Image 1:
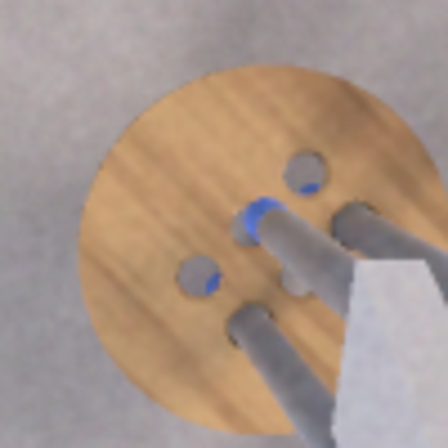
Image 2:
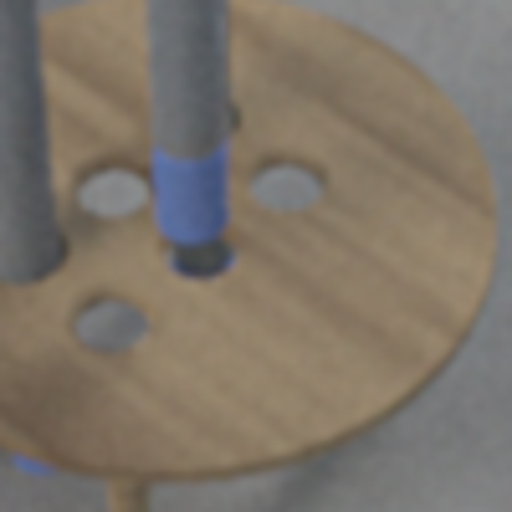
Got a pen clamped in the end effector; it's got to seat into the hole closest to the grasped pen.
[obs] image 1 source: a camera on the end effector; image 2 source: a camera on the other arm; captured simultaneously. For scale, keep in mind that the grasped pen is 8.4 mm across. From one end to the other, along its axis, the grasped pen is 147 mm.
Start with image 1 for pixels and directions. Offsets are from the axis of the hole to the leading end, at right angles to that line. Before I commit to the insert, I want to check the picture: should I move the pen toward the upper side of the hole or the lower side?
Move it toward the lower side in the picture.
